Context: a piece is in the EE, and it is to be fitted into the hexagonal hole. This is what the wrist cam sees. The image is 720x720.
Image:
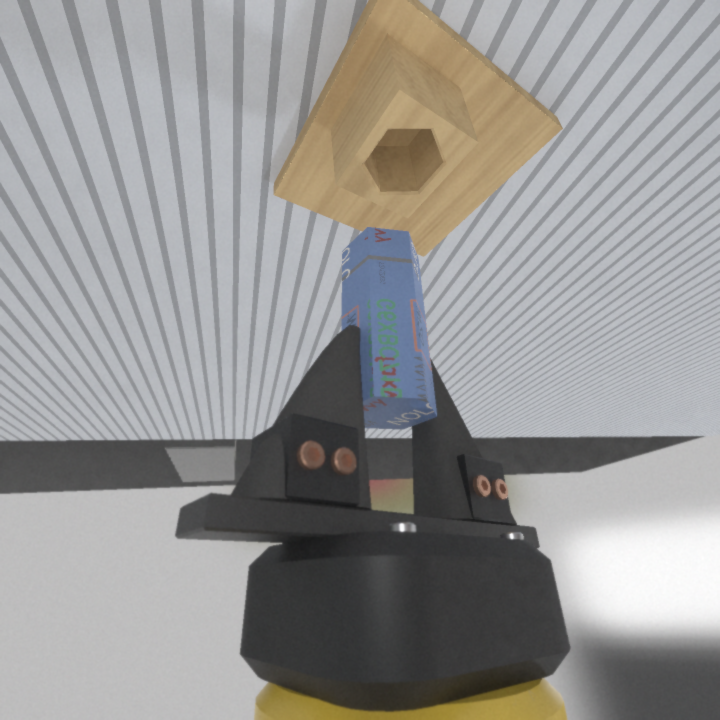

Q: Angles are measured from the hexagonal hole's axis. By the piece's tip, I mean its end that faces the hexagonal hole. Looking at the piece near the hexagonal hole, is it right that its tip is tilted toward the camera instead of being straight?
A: No
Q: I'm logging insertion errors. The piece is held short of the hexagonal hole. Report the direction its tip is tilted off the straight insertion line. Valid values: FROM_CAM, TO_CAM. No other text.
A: FROM_CAM
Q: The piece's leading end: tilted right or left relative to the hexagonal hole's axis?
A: Right
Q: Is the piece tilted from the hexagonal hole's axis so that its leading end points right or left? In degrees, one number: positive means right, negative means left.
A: 3
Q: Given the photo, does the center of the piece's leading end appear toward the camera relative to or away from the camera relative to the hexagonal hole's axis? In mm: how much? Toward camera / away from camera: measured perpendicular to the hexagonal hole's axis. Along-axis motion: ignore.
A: Away, 13 mm
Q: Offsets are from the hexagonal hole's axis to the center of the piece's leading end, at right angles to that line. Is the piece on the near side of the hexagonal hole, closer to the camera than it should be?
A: No
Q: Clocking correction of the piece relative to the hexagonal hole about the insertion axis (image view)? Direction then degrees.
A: CCW 6 deg
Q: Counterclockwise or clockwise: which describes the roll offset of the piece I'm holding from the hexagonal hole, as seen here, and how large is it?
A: Clockwise, 6°.
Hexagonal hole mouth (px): (404, 164)
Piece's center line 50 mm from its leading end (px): (388, 383)
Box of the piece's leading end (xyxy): [343, 227, 417, 278]
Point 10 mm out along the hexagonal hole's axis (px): (408, 184)
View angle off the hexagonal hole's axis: 39°
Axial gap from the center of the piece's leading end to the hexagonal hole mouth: 26 mm
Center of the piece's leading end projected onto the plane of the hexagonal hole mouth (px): (373, 202)
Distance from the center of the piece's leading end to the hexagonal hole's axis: 19 mm
